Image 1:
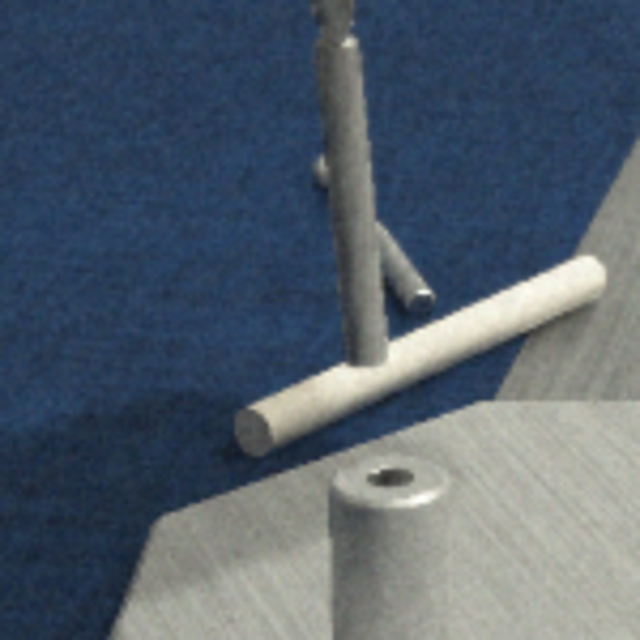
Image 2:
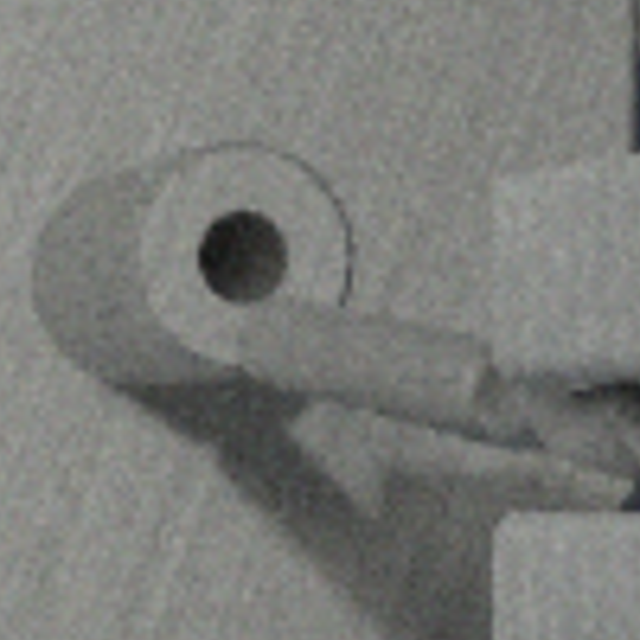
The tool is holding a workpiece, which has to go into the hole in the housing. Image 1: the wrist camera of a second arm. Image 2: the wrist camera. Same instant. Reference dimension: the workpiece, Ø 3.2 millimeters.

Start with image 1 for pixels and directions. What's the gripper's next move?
Tilt the workpiece's back end 4.4 deg to the right and 4.0 deg nearer to the camera, pivoting on its leading end. Shift the workpiece 1.4 mm to the right and 3.2 mm nearer to the camera. Then push it straight in.
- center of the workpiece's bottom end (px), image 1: (367, 364)
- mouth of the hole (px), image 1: (389, 477)
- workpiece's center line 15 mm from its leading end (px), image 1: (347, 165)
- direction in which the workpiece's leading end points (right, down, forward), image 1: [0.06, 0.96, 0.26]
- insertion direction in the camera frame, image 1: [-0.03, 0.95, 0.32]
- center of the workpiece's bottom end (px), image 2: (277, 341)
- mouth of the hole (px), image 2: (244, 257)
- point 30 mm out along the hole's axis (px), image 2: (512, 206)
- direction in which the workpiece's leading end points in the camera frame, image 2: [-0.28, -0.09, 0.96]
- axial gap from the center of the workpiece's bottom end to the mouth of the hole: 7.6 mm
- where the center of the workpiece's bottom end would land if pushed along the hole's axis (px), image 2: (220, 347)
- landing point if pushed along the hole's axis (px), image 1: (369, 460)
